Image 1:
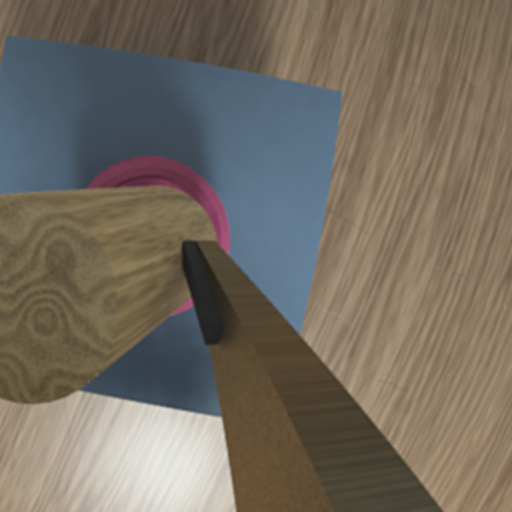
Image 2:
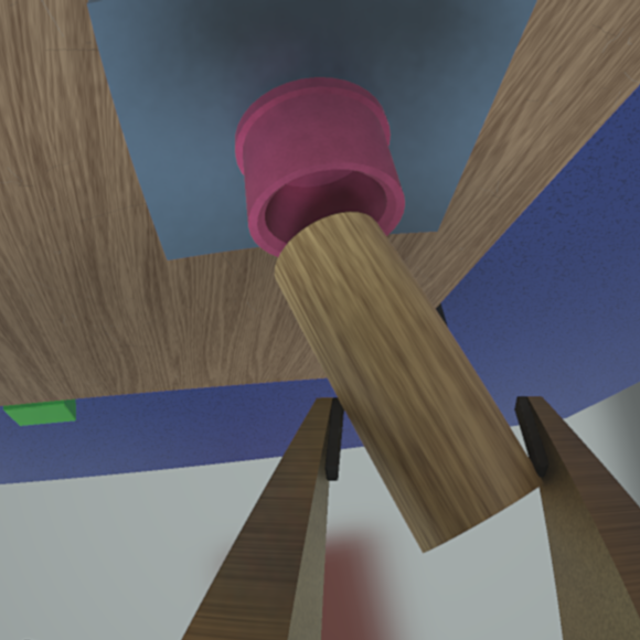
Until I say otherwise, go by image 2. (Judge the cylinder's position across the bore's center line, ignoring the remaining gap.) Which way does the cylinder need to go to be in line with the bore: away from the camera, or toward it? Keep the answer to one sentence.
It needs to go away from the camera.
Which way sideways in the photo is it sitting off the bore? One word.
left
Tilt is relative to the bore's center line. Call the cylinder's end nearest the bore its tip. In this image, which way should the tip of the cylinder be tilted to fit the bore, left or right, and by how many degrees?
Right, 16.5 degrees
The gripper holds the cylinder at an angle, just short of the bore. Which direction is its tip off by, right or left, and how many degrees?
Left, 16.5 degrees
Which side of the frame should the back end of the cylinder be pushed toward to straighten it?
Left
